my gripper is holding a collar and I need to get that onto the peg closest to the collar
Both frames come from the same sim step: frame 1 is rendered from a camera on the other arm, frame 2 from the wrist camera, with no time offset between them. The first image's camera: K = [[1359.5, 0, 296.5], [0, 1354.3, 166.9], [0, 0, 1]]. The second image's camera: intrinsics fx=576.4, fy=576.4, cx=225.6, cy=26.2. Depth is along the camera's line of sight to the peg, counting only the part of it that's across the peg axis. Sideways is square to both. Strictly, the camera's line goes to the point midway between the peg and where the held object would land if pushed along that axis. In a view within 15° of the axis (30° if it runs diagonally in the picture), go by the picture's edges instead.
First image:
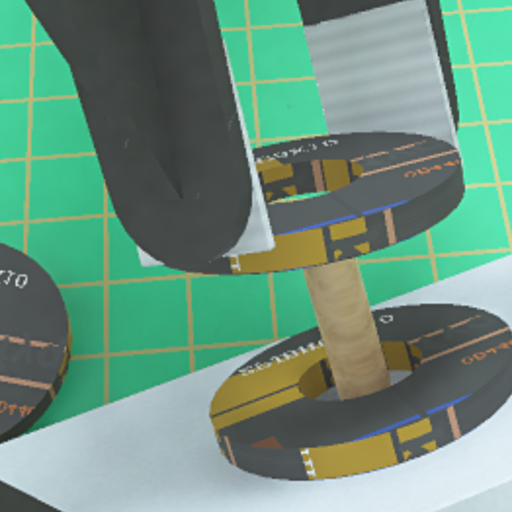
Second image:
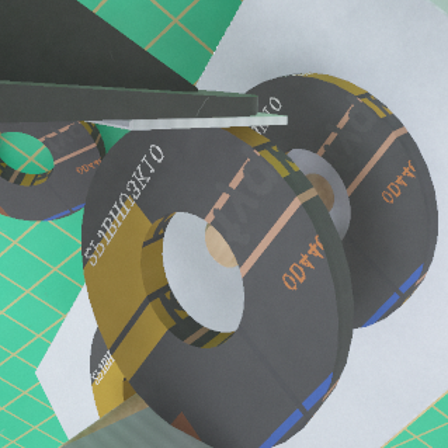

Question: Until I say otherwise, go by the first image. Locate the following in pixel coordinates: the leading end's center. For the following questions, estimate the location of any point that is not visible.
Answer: (302, 213)

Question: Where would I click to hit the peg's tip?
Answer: (317, 221)

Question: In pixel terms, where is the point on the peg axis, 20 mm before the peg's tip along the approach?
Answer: (277, 83)

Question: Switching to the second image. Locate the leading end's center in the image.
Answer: (209, 266)

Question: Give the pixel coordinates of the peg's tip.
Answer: (219, 243)

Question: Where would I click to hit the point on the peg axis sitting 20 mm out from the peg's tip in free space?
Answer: (108, 300)

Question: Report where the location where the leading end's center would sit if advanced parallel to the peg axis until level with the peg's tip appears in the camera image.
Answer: (220, 260)

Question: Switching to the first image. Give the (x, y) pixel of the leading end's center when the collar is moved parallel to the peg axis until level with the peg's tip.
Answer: (307, 229)

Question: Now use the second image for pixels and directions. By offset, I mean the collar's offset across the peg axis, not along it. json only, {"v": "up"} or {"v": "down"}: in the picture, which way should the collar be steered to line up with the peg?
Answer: {"v": "up"}

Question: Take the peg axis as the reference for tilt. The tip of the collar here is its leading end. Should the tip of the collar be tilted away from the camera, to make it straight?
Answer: No

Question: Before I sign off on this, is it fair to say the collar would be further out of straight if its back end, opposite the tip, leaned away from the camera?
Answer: No

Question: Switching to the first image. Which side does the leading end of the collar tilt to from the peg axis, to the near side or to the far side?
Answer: Far side

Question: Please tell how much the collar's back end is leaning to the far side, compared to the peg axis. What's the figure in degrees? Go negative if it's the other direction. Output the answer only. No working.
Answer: -2

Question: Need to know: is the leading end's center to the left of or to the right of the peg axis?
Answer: Left

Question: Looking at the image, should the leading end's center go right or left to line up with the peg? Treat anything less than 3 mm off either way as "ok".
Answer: ok

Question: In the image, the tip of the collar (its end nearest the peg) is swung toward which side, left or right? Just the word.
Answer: left
